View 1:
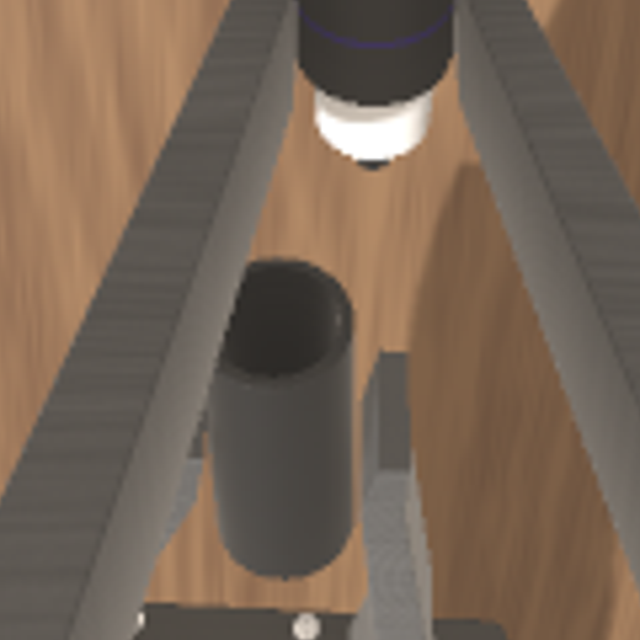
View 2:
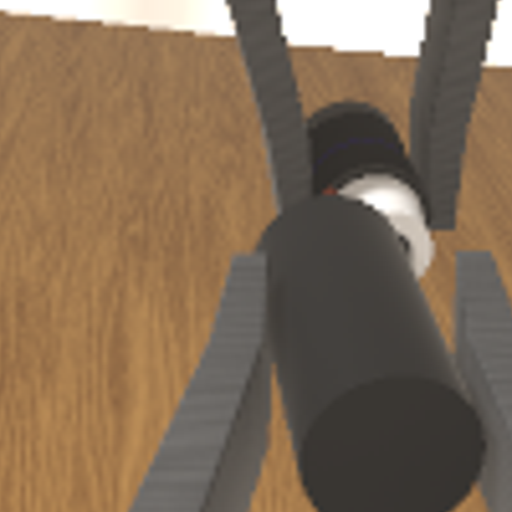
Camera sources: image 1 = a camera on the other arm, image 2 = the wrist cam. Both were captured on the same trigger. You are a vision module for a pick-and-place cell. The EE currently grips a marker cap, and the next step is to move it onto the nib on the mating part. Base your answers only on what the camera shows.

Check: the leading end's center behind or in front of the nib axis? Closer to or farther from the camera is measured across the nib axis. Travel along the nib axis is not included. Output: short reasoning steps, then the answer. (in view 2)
View 2: leading end at x=327, y=263, nib at x=396, y=276
View 1: leading end at x=275, y=320, nib at x=373, y=156
Let g be the gap along the axis, d the offset away from view 2's camera, and s the offset to the right in view 2
s ≈ -8.2 mm
In view 2 it looks -4.9 mm out along the axis: 0.49 g + 0.87 d + 0.03 s = -4.9
In view 1 it looks 20.5 mm out along the axis: 0.65 g - 0.73 d + 0.21 s = 20.5
Solving: g = 17.3 mm, d = -15.1 mm
Answer: In front
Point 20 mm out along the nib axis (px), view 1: x=371, y=255
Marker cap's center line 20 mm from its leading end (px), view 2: x=352, y=338
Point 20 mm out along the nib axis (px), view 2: x=423, y=344
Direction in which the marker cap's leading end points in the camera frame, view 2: [-0.17, -0.41, 0.90]
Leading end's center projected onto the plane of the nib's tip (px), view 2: x=309, y=208
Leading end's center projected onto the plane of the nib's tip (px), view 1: x=271, y=233
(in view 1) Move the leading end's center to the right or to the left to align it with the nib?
Right
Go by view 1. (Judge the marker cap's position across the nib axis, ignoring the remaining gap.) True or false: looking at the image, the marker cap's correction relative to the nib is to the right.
True
